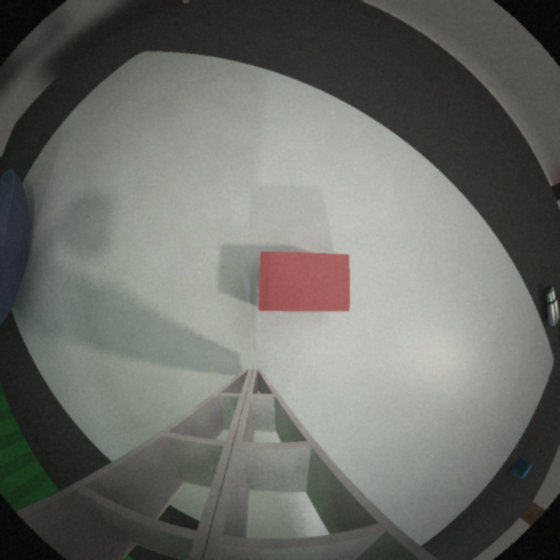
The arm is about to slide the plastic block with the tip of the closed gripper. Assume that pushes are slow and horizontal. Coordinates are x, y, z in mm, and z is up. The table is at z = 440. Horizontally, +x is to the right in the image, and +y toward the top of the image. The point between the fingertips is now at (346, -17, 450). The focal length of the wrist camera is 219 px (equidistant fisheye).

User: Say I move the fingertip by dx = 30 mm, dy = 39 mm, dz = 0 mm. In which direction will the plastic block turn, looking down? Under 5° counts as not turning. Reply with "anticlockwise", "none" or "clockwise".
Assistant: anticlockwise

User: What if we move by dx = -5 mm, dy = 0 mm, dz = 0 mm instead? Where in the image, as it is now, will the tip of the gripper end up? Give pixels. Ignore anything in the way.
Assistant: (242, 379)

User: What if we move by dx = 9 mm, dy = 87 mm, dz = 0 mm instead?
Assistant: (274, 185)
